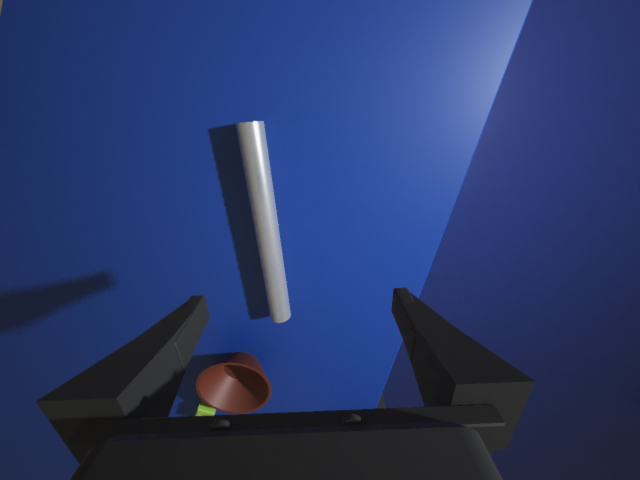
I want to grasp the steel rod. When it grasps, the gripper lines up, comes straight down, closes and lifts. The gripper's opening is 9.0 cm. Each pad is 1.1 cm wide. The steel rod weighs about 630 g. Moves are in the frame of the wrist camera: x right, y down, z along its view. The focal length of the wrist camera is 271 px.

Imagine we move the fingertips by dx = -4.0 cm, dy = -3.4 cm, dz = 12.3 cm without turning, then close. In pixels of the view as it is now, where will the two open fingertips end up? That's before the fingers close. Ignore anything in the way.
(219, 238) and (314, 235)

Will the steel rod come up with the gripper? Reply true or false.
false

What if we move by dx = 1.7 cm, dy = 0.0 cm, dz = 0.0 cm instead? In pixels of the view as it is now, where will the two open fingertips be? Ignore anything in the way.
(243, 306) and (427, 299)

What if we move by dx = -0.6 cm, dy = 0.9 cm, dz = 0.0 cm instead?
(196, 324) and (380, 317)

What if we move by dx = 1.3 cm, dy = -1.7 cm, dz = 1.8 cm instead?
(245, 267) and (407, 261)

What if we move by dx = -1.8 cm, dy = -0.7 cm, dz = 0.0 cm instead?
(170, 292) and (354, 285)
